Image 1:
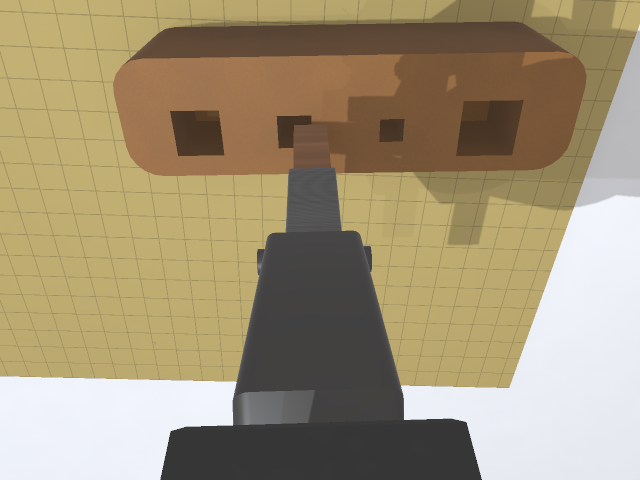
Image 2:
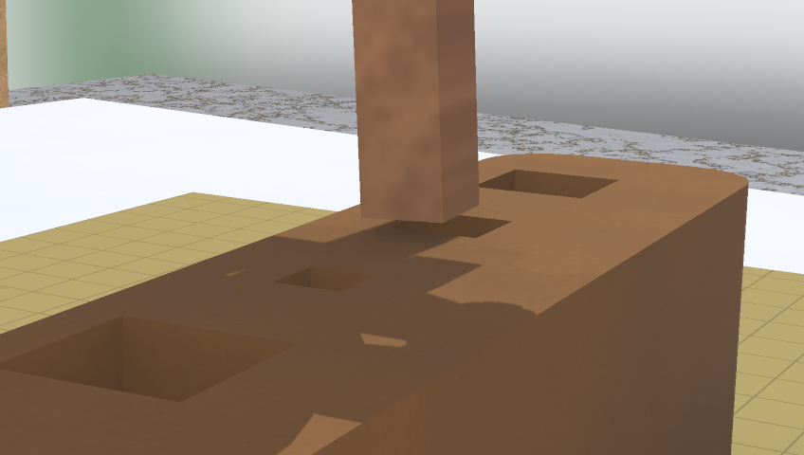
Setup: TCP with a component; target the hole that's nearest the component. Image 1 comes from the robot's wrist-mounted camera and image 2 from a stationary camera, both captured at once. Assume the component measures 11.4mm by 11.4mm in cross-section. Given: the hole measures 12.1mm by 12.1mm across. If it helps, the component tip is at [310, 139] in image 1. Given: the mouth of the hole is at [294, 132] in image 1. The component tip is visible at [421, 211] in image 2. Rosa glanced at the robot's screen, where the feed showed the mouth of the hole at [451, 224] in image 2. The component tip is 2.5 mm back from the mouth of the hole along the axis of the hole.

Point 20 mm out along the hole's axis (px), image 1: [292, 155]
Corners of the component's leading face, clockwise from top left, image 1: [293, 125], [326, 124], [326, 153], [295, 154]
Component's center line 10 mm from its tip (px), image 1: [311, 152]
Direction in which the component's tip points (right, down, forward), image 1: [-0.04, -0.60, 0.80]
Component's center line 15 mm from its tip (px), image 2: [416, 95]
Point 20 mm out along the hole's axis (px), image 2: [456, 72]
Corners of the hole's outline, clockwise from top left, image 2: [389, 227], [429, 211], [512, 221], [476, 238]
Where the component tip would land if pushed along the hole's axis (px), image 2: [420, 230]
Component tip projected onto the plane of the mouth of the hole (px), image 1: [310, 136]

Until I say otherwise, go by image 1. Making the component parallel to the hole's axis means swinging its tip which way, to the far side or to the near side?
Far side

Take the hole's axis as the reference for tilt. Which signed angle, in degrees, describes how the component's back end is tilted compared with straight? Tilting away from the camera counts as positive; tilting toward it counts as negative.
+3°

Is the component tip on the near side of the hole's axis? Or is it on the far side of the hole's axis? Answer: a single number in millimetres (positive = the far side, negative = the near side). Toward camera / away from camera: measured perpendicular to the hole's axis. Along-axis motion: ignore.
1.4

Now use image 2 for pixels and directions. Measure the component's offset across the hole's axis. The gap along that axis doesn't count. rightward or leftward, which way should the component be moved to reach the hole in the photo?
rightward

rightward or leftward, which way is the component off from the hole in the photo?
leftward
